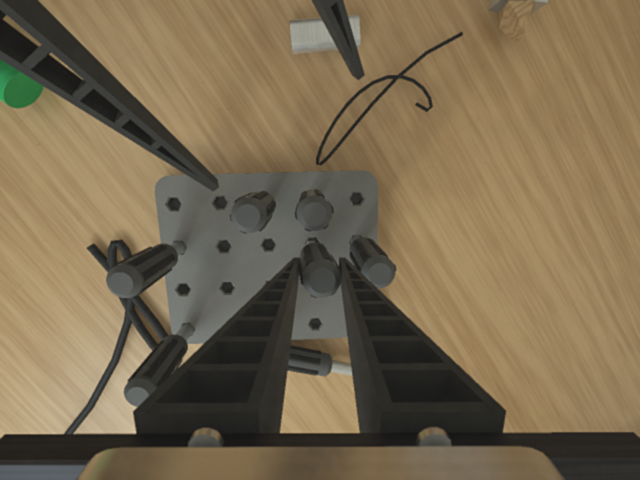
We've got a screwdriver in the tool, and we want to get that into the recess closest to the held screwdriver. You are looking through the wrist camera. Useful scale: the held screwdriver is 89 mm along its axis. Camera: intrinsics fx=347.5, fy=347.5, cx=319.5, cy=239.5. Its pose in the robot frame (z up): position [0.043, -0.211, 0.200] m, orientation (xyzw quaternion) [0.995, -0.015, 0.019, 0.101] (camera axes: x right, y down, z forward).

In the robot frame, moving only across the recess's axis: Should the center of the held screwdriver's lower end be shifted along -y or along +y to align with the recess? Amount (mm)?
0 mm
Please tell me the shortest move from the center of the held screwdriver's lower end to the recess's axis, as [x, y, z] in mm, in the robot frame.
[1.6, 0.2, 0.0]
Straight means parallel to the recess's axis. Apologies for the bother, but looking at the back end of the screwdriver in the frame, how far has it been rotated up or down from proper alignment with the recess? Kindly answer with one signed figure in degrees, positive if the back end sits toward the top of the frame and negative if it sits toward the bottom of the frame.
+2.9°
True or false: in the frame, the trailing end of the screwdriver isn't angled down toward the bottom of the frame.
True
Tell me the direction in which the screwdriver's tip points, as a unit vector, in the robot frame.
[-0.04, -0.05, -1.00]
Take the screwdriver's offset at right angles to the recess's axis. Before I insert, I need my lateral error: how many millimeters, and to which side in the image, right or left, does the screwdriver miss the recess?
2 mm, left
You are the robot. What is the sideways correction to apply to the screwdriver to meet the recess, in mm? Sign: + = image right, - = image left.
+2 mm
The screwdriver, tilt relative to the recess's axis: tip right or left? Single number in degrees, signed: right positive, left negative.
-2.3
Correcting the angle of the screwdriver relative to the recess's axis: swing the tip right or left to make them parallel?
Right
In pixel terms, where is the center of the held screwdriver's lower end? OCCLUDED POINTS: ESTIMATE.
(311, 246)
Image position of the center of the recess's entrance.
(313, 243)
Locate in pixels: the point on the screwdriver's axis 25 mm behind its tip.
(313, 253)
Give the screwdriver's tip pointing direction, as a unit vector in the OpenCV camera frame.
[-0.08, -0.15, 0.99]
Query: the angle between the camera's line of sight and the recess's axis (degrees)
12.2
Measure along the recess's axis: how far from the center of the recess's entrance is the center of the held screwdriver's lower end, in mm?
Can't tell exactly when looking along the axis: probably 0 to 21 mm. A look from the side would help.
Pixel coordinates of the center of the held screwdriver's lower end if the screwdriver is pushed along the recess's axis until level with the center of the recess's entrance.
(310, 243)
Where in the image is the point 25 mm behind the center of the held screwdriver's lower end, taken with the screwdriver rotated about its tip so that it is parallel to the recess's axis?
(311, 255)
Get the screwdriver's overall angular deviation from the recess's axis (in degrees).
3.7
